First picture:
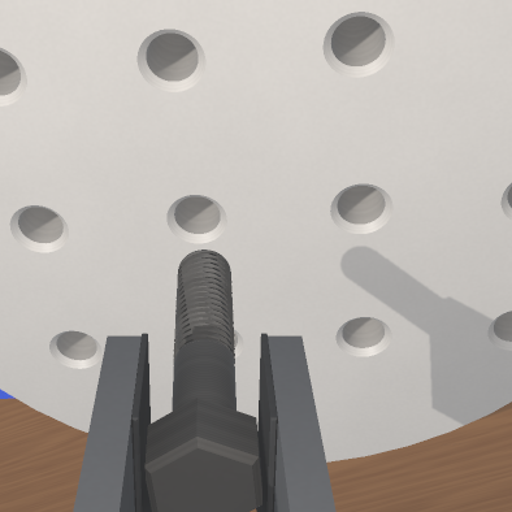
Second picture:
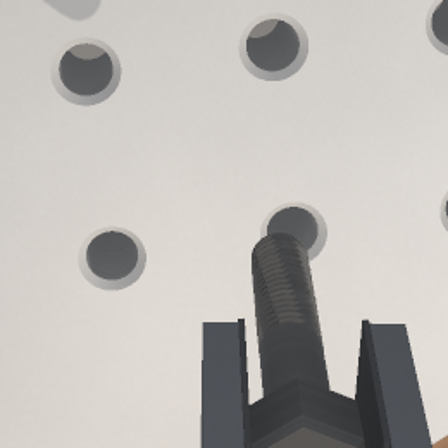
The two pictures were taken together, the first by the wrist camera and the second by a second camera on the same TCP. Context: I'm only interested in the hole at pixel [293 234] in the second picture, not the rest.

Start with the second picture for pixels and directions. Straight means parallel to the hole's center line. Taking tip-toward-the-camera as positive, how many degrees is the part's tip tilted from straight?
6 degrees

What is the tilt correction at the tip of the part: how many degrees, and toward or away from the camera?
6° away from the camera

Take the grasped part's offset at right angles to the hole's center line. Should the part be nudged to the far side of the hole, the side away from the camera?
Yes
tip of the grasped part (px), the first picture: [204, 271]
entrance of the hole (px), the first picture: [171, 61]
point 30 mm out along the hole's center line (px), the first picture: [152, 160]
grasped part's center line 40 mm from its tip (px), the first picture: [204, 461]
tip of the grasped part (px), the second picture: [279, 256]
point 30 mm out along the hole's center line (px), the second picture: [323, 310]
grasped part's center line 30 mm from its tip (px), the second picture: [296, 390]
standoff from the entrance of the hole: 39.5 mm
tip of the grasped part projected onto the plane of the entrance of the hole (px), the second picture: [247, 164]
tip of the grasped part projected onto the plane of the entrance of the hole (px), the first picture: [218, 128]

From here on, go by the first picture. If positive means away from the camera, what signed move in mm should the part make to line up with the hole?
-11.5 mm

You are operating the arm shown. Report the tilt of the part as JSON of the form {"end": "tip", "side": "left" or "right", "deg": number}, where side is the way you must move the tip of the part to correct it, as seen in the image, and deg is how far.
{"end": "tip", "side": "right", "deg": 3}

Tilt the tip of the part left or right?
Right

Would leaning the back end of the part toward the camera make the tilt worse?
Yes

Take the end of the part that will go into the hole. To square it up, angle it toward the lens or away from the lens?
Toward the lens
